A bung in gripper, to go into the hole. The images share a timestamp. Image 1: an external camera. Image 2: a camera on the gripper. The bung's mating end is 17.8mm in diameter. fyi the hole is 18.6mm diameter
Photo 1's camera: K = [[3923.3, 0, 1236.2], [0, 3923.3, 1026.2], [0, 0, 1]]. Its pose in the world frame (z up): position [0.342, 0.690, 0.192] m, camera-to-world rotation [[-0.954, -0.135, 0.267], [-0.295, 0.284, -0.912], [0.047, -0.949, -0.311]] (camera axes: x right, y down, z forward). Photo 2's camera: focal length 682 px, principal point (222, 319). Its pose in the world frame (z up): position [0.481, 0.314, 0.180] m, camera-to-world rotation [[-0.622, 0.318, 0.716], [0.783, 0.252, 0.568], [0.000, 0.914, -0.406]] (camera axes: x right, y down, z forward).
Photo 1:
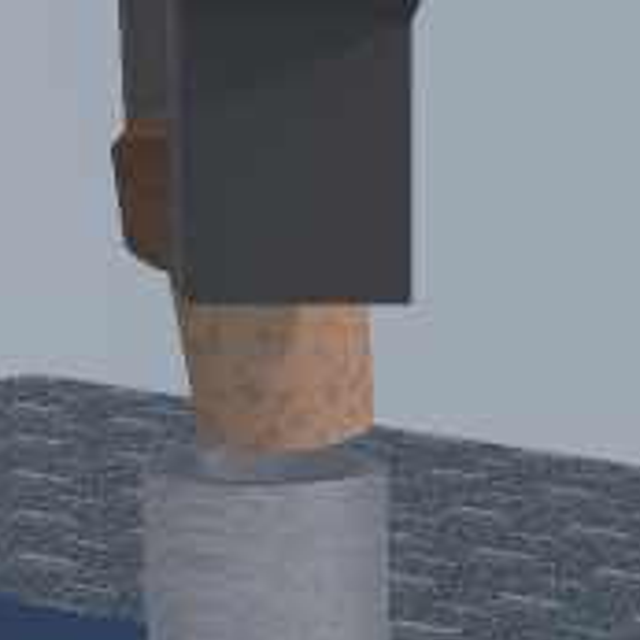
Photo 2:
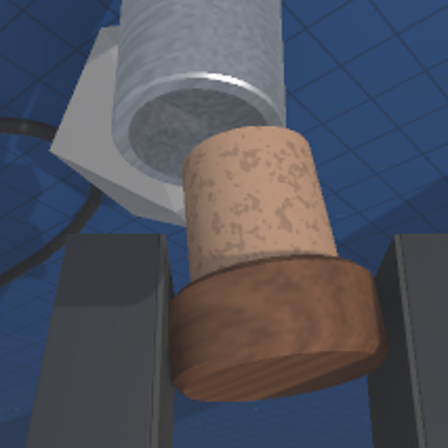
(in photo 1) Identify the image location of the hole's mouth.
(264, 463)

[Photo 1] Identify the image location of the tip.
(287, 423)

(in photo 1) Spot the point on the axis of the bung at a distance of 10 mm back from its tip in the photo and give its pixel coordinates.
(273, 321)

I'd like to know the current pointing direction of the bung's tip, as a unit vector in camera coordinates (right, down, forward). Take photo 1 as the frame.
[0.01, 0.88, 0.47]

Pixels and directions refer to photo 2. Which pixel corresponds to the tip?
(246, 163)

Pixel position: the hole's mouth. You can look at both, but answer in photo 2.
(199, 139)

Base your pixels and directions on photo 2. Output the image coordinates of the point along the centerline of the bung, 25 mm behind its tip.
(277, 352)

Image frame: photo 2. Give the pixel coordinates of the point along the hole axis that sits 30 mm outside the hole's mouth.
(195, 352)

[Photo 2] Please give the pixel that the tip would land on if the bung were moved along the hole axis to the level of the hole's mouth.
(245, 132)

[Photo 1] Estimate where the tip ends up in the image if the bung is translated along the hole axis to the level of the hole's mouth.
(288, 474)

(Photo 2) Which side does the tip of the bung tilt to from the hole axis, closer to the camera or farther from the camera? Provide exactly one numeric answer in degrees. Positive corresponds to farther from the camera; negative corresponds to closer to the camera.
-7

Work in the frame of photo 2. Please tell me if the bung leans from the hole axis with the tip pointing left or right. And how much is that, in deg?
left, 8°

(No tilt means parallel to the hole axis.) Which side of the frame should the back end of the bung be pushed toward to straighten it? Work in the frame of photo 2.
Left

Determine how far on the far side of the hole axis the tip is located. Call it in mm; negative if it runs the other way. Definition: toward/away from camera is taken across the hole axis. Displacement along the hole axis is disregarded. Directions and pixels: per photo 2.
-1.4

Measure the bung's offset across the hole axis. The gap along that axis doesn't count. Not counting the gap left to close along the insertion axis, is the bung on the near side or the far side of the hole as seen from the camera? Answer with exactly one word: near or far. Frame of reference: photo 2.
near

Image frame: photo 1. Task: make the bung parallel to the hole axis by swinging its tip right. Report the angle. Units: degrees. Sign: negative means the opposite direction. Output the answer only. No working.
-5

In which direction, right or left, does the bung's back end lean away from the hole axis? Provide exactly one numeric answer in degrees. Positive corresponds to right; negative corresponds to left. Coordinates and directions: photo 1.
-5
